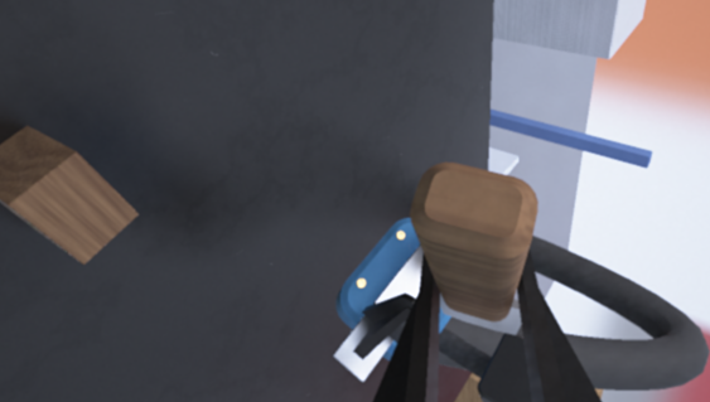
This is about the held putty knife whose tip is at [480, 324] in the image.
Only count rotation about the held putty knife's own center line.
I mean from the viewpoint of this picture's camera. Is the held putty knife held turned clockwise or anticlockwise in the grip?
Clockwise
